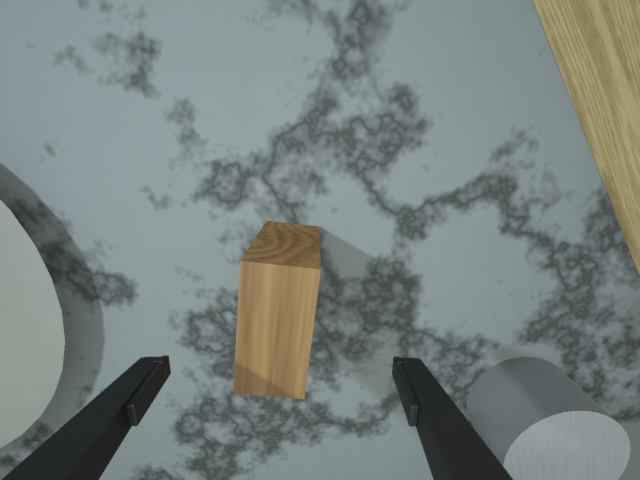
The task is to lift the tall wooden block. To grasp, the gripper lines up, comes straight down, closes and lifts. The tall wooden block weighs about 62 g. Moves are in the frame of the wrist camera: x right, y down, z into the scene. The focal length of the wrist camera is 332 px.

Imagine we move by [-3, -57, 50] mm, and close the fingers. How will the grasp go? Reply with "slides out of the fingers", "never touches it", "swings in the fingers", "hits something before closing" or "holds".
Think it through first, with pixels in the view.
Open fingertips: [210, 209] and [364, 211]
Their height above the table: 15 mm
Way in: clear.
Between the pads: nothing. They close 5 mm to the side of it.
Answer: never touches it
